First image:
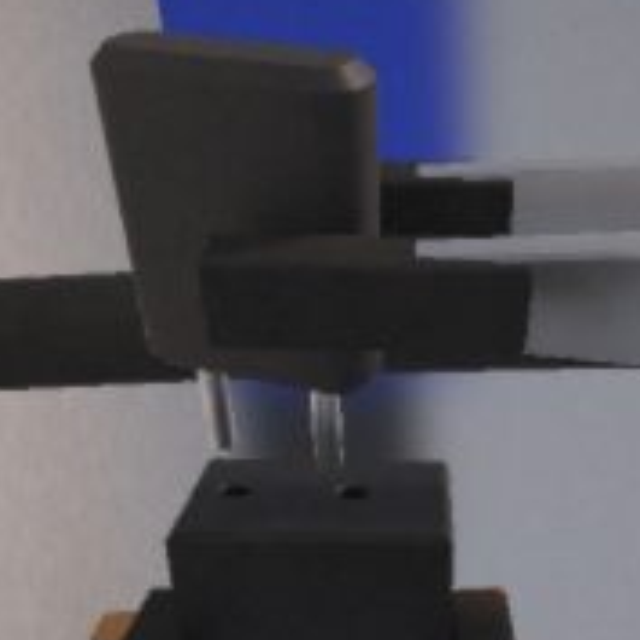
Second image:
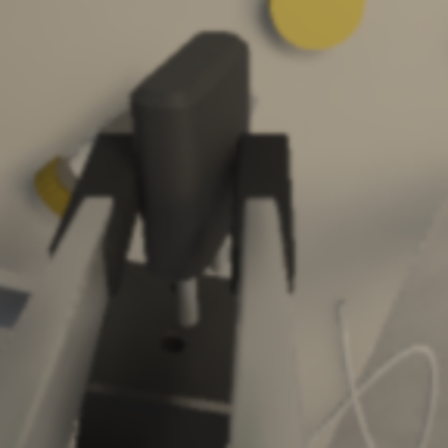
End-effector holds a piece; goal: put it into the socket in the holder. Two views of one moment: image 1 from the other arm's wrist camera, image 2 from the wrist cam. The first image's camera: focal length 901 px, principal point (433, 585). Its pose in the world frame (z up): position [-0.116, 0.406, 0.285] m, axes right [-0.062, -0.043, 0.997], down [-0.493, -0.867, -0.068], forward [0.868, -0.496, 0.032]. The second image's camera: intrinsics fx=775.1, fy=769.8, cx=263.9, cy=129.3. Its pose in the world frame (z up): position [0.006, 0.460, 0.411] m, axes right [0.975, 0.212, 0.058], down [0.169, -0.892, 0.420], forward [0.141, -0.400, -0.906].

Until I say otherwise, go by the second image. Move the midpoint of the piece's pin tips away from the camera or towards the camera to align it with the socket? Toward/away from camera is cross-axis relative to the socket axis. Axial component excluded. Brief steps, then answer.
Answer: The second image: tip at (204, 293), socket at (177, 313)
The first image: tip at (276, 455), socket at (294, 490)
Let g be the gap along the axis, d the offset away from the second image's camera, and s the offset to the right in the second image
s ≈ 4.9 mm
In the second image it looks 5.4 mm out along the axis: 0.75 g + 0.66 d - 0.01 s = 5.4
In the first image it looks -2.6 mm across the axis (right is positive): -0.98 d + 0.21 s = -2.6
Solving: g = 4.0 mm, d = 3.7 mm
Answer: towards
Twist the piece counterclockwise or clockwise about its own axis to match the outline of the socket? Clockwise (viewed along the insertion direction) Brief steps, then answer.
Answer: Across its tip, its midline runs from (195, 292) to (212, 295)
Matched to the socket, that would run from (195, 293) to (213, 293)
So it's rolled about 18° clockwise
Answer: counterclockwise
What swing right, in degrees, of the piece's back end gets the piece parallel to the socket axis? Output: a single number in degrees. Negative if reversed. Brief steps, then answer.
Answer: Tip at (204, 293)
50 mm back along its center line: (195, 97)
If it were straight, that would be at (249, 102)
The difference has a component of 54.3 px left
At about 5.03 px/mm, that's 54.3 / 5.03 = 10.8 mm
Its back end leans asin(10.8 / 50) = 12° that way, so its tip points right
Answer: +12
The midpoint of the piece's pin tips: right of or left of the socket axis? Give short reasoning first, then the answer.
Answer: Tip at (204, 293), socket at (177, 313)
Gap along the axis ≈ 3.9 mm
Pushed straight in, it lands at (201, 306)
Its miss has a component of 21.4 px right
Scale that way ≈ 4.38 px/mm
Offset = 21.4 / 4.38 = 4.9 mm
Answer: right
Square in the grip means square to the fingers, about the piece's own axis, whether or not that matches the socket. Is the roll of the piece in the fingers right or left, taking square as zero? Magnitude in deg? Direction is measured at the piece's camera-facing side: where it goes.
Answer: left, 18°
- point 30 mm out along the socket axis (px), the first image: (282, 299)
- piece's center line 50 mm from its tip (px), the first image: (238, 124)
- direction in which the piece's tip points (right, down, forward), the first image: [-0.02, 0.74, 0.67]
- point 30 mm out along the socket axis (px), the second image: (201, 205)
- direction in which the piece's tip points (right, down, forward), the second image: [0.00, 0.88, 0.47]
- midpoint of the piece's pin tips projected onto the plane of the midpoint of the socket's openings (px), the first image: (277, 478)
